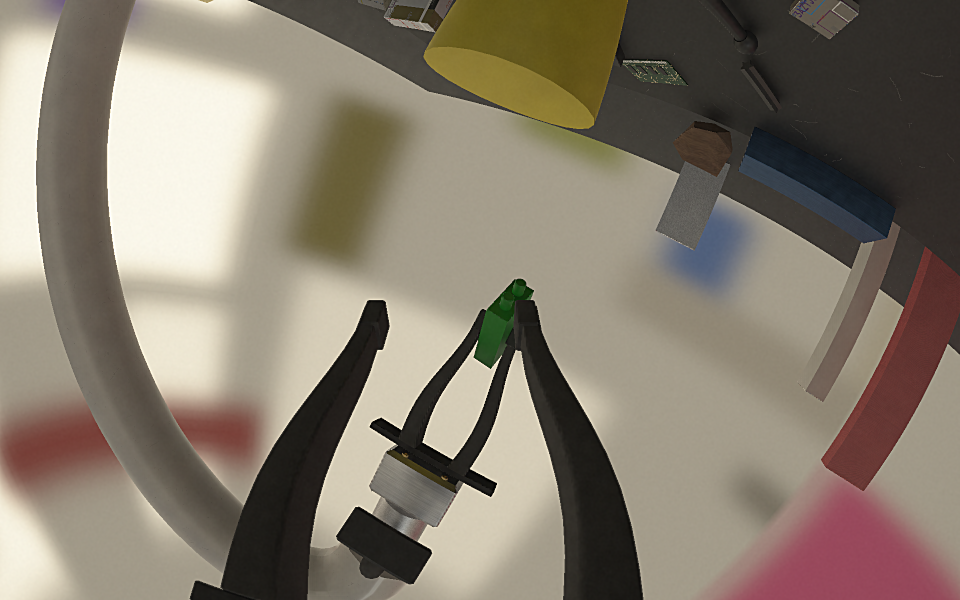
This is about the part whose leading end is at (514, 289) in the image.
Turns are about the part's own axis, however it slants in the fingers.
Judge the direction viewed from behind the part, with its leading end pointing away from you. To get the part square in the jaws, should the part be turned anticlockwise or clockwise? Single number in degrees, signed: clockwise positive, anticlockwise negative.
+7

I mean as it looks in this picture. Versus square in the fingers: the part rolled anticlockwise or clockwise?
Clockwise

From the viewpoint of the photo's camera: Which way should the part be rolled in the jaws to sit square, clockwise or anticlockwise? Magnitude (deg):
7 degrees anticlockwise

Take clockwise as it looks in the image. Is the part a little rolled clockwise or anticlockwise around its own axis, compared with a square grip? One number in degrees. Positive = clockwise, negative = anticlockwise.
+7
